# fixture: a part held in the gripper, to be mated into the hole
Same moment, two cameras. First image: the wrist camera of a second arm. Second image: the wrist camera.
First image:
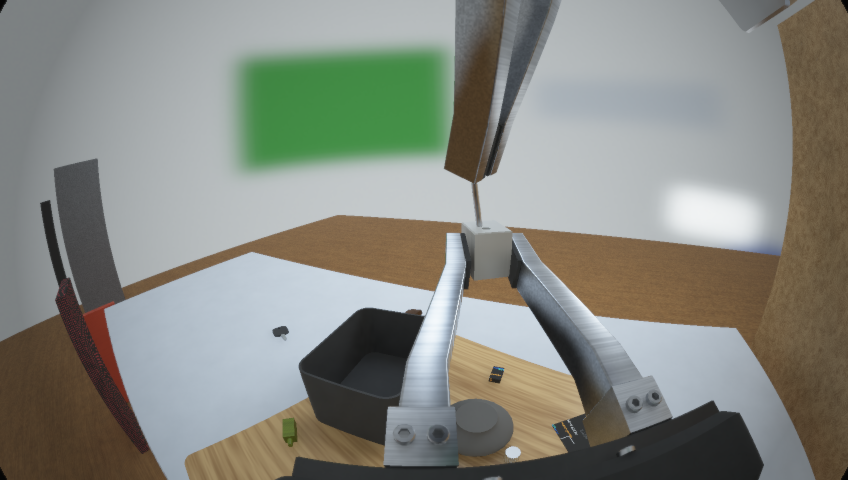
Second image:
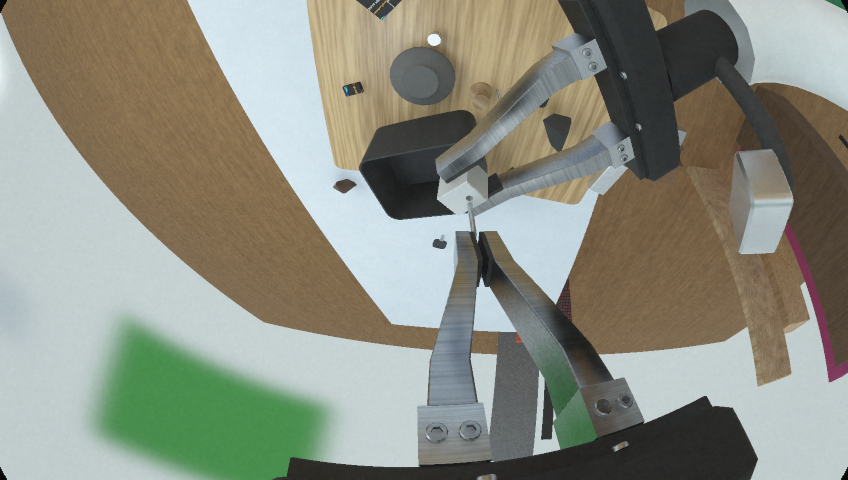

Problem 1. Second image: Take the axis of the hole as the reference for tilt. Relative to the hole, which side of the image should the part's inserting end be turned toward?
Right

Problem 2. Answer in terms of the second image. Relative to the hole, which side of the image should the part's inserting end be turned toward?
Right

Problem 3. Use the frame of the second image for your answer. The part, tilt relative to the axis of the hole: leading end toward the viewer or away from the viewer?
Toward

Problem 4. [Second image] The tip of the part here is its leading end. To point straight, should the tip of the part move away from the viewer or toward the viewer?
away
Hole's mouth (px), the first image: (486, 228)
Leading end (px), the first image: (479, 226)
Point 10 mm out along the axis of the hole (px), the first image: (486, 207)
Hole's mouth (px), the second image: (469, 198)
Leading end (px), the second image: (469, 203)
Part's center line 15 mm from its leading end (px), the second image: (472, 224)
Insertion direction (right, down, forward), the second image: [0.14, -0.80, 0.58]
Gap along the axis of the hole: 0.9 mm
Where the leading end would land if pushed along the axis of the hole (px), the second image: (469, 202)
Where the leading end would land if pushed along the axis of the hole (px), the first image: (479, 227)

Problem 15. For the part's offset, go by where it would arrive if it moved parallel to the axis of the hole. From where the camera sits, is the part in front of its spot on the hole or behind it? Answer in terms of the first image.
behind
